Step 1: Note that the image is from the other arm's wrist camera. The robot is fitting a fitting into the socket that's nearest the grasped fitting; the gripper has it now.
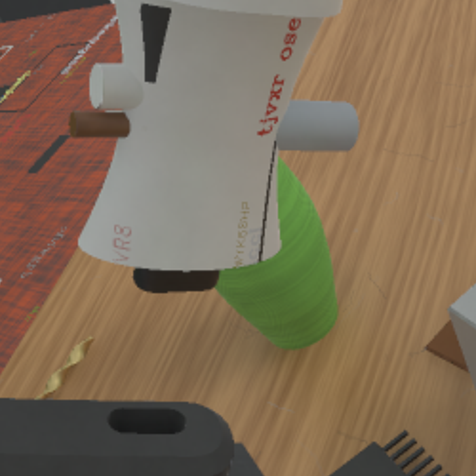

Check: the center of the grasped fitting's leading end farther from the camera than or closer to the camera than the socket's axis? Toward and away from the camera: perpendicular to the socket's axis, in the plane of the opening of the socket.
Closer
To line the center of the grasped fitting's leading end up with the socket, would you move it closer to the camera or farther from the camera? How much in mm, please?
Farther, 1.5 mm
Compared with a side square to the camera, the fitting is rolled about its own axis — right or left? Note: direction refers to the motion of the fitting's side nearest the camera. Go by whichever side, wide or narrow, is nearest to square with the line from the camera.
Right
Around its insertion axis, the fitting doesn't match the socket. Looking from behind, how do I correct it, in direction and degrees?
Clockwise by 12°
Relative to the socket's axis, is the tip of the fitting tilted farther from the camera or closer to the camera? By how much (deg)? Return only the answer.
Closer, 7°
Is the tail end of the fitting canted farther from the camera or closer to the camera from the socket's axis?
Farther
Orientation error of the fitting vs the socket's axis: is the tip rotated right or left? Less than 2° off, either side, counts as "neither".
neither
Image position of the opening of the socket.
[147, 420]
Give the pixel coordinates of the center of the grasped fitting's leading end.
[175, 282]
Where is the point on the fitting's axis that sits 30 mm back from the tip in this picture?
[215, 55]
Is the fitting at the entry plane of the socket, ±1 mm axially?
No
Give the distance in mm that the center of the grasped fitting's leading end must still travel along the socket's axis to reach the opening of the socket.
27.1 mm
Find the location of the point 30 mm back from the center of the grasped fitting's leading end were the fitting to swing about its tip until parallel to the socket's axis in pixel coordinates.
[207, 66]
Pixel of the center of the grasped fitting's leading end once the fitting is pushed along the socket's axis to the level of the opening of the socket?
[148, 428]
